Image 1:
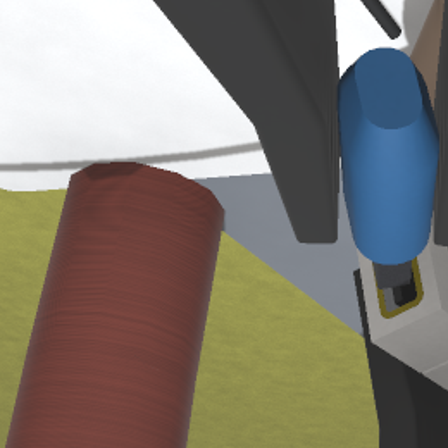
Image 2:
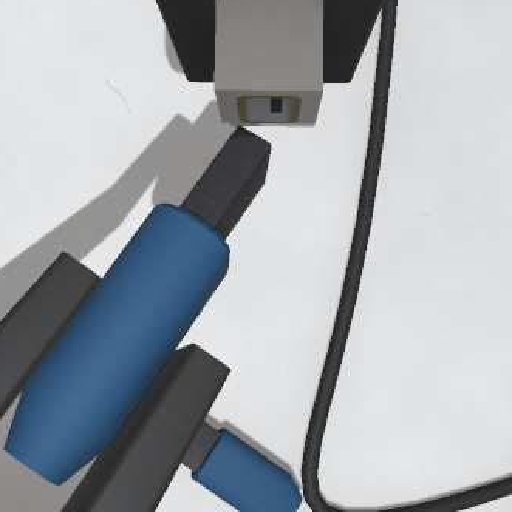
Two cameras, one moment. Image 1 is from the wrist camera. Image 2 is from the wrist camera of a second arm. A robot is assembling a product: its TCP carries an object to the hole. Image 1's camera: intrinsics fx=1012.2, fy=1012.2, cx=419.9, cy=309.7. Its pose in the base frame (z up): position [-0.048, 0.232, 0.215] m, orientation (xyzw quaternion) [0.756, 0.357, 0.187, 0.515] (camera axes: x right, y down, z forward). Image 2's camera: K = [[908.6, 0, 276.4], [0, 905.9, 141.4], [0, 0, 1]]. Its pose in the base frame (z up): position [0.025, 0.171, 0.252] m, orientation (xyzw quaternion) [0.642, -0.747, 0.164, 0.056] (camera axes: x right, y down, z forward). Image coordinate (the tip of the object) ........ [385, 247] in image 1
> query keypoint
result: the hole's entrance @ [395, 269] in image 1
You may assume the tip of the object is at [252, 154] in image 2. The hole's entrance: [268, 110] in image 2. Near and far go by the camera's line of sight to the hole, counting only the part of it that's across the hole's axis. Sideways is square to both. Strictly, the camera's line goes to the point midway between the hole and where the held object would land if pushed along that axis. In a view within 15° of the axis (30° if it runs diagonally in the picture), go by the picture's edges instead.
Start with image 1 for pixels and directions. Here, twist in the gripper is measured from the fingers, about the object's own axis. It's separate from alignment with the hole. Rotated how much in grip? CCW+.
+12.5°
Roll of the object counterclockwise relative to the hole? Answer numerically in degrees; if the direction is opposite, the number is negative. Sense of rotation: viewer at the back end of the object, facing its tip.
-0.2
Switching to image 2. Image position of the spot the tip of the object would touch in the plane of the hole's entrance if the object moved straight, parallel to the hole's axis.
[253, 110]
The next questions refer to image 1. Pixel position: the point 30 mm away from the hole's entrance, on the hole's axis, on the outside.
[259, 166]
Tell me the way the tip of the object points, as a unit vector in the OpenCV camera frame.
[-0.04, 0.34, 0.94]
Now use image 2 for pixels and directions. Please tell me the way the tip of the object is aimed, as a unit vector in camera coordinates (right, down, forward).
[0.53, -0.76, 0.38]
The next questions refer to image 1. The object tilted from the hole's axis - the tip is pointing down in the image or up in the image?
down
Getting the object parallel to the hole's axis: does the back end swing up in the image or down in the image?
down
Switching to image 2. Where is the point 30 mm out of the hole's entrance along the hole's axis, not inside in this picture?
[266, 372]
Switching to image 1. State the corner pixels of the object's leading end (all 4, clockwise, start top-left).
[361, 211], [392, 206], [410, 284], [378, 290]
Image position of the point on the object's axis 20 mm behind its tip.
[386, 182]
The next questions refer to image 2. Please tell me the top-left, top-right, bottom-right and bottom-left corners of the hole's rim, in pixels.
[245, 97], [292, 97], [289, 121], [247, 121]
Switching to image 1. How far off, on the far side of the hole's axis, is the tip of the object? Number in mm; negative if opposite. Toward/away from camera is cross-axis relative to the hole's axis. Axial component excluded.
-1
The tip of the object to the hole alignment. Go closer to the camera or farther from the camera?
farther
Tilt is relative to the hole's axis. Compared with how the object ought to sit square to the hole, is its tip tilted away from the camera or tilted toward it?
Away from the camera
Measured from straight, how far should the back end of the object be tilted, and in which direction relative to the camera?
30.2°, away from the camera
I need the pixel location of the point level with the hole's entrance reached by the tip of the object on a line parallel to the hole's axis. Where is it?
[406, 263]
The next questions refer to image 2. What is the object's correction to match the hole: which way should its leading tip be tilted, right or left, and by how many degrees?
Left, 31.8 degrees
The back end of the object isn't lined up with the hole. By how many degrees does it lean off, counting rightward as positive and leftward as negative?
-31.8°
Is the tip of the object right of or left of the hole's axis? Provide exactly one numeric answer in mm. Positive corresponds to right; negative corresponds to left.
-2
